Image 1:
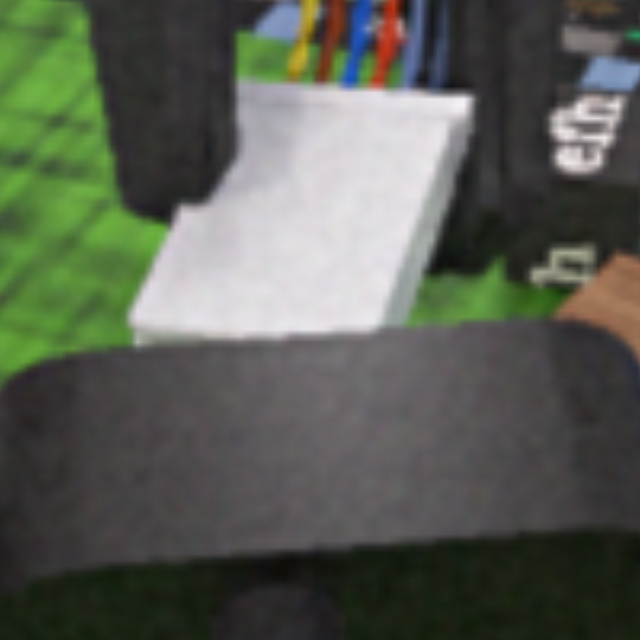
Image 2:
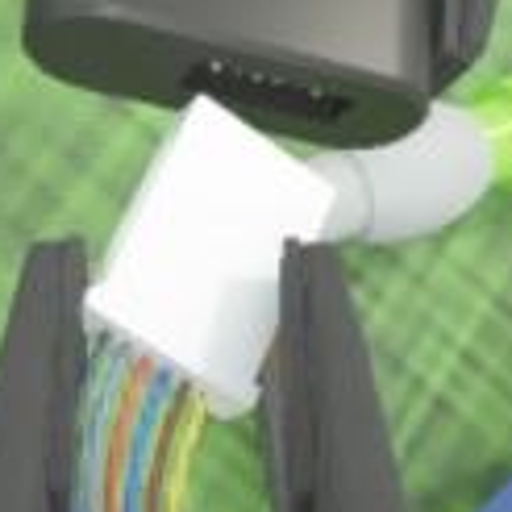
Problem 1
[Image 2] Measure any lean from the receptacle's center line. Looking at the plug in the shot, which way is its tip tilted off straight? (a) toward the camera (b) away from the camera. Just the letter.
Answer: b
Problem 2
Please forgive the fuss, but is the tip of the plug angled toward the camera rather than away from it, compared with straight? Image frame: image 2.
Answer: No
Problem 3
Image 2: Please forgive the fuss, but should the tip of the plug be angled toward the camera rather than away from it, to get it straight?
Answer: Yes
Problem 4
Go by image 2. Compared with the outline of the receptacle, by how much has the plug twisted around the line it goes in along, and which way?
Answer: Clockwise, 6°.
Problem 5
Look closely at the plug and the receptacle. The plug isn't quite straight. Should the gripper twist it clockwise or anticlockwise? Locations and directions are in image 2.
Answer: anticlockwise
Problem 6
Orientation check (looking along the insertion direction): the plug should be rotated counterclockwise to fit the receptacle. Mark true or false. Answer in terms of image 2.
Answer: True
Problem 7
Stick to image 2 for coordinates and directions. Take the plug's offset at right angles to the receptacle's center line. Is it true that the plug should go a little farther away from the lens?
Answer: No
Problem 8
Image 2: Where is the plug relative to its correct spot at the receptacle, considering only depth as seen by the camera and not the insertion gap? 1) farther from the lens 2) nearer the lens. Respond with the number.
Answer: 1
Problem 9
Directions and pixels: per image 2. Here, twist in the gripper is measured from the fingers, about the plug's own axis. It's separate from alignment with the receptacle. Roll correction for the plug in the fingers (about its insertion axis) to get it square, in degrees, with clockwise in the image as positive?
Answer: -29°
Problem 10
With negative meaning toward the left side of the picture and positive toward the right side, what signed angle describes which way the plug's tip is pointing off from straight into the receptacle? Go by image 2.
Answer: +19°
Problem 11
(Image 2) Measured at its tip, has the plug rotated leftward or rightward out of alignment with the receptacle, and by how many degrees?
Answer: Rightward, 19°
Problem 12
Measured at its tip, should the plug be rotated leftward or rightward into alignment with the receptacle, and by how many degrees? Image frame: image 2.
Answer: Leftward, 19°
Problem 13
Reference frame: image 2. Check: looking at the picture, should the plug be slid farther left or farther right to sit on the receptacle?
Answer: Farther right
